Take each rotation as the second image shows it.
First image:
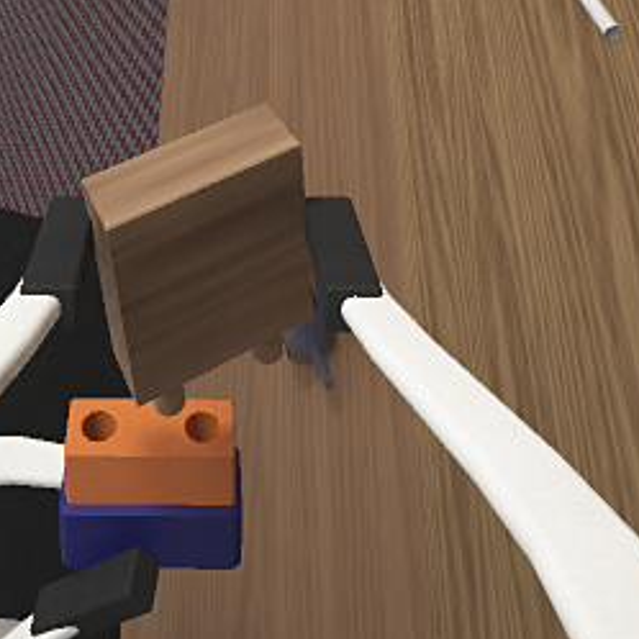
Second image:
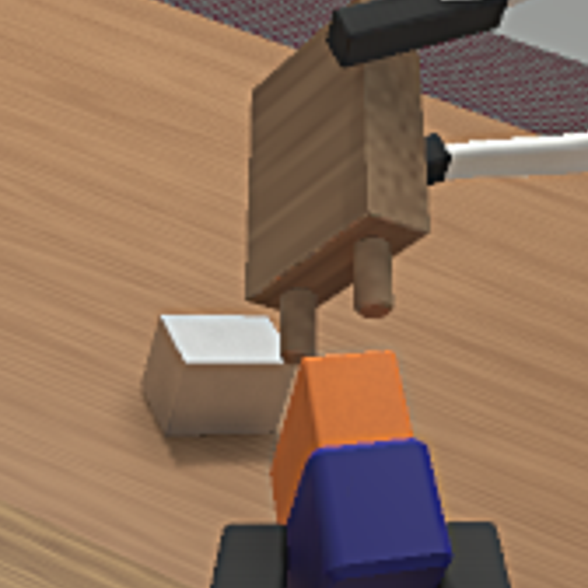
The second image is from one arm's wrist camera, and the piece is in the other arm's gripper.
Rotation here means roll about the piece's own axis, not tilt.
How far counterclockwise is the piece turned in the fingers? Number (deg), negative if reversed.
-25.3

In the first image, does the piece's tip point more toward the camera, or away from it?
away

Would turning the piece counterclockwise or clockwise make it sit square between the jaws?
counterclockwise

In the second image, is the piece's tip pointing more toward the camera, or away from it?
toward
